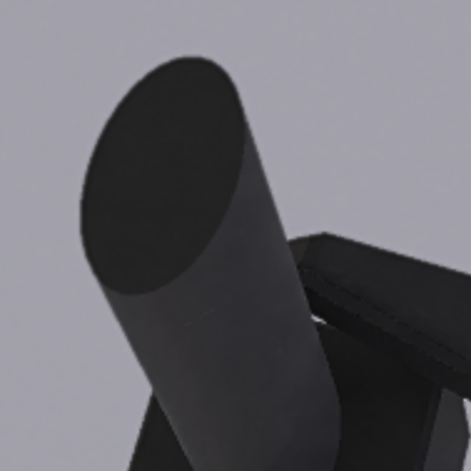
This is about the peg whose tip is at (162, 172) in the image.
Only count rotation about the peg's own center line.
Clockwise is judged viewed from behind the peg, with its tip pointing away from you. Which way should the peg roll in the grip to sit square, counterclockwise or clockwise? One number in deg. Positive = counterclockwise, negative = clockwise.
9

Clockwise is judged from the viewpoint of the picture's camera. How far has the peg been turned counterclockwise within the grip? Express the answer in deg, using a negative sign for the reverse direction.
9

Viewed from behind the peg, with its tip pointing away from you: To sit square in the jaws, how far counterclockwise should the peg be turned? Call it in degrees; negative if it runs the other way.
9

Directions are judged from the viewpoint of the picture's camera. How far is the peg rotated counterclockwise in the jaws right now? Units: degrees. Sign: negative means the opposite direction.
9
